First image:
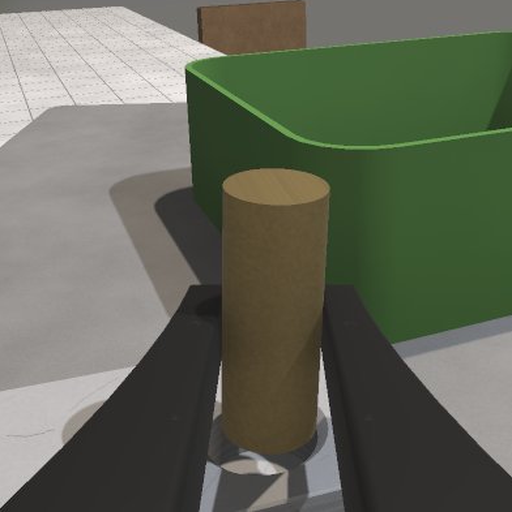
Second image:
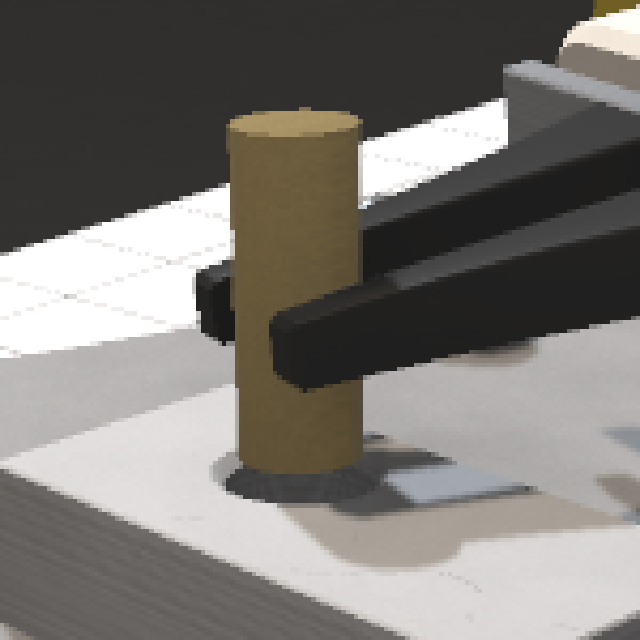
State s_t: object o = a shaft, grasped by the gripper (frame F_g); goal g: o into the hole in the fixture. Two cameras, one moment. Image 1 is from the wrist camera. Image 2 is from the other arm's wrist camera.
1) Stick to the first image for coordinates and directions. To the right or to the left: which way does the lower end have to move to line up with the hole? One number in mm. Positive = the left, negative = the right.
+1.5

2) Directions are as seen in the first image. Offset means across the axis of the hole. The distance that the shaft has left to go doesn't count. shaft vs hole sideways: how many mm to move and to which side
1.5 mm, left

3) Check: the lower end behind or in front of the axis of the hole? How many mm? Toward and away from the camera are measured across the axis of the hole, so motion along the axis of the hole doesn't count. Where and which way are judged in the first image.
0.9 mm in front

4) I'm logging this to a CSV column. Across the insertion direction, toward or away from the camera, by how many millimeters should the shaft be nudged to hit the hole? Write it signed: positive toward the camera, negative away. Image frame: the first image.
-0.9

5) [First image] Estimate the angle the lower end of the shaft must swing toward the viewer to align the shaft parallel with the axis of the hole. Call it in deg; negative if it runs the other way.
0

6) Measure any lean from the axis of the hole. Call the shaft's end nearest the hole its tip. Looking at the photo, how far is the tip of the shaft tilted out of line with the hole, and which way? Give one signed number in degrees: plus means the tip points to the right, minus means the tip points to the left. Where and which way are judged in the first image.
-3°

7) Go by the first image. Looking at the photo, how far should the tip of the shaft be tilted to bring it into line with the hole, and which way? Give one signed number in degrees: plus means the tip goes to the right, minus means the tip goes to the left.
3°

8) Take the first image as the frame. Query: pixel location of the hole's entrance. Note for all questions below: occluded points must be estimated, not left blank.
(260, 427)

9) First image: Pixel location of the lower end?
(268, 421)

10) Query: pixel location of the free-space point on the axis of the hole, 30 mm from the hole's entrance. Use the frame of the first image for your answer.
(254, 274)

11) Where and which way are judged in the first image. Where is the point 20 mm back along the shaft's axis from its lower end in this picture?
(272, 320)

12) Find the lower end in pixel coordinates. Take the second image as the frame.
(299, 453)

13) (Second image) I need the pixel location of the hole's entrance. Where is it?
(299, 471)

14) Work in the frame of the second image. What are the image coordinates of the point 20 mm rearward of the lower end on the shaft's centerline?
(297, 307)

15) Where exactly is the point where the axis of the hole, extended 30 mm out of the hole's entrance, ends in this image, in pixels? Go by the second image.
(301, 252)

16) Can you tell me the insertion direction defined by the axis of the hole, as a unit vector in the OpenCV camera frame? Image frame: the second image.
[0.02, 0.89, 0.45]

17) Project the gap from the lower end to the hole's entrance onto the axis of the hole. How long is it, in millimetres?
1.8 mm

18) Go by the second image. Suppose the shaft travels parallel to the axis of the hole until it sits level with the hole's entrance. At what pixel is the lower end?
(299, 466)

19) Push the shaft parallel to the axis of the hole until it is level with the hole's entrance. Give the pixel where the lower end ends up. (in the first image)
(269, 430)
